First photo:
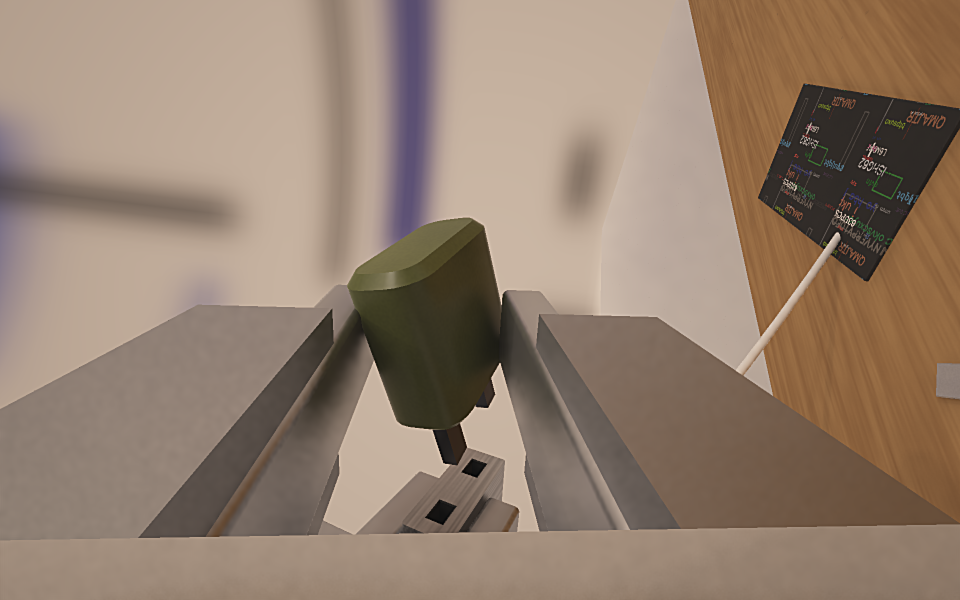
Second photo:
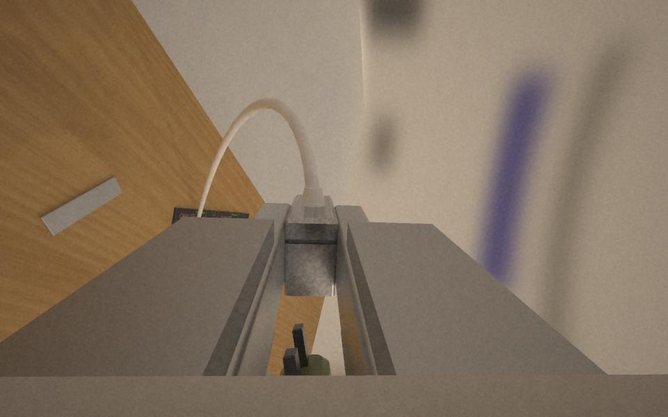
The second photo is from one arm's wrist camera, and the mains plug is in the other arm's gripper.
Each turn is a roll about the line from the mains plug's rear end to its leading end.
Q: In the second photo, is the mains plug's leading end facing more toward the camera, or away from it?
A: Toward
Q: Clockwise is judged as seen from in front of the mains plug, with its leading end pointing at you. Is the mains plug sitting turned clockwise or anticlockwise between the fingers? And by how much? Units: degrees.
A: Anticlockwise, 26°
